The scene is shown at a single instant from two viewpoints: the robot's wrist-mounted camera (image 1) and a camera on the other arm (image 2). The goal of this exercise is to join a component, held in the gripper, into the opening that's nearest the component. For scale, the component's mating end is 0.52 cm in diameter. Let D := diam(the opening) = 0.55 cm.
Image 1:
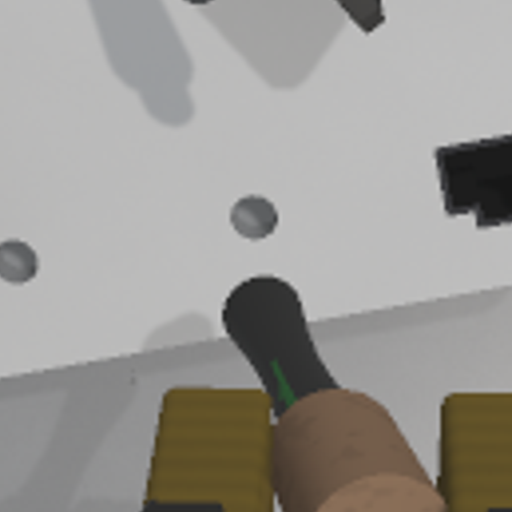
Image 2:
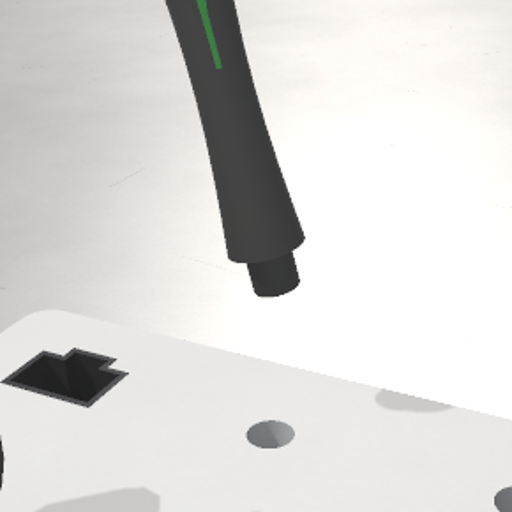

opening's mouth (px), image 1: (254,217)
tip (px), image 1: (255,300)
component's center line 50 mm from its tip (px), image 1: (350,487)
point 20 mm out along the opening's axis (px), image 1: (241,280)
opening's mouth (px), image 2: (270,434)
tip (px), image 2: (277,287)
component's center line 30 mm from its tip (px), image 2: (203,10)
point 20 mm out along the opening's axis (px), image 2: (264,277)
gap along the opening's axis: 17.0 mm
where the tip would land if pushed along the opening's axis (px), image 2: (281,416)
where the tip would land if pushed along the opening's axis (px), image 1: (264,245)

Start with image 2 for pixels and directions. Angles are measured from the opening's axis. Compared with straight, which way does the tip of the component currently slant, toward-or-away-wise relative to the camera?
Toward the camera

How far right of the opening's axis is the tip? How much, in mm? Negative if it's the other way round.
1.3

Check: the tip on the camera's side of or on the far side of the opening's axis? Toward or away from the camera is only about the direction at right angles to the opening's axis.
far side

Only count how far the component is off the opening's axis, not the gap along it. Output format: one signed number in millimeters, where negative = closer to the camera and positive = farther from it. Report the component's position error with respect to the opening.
3.4
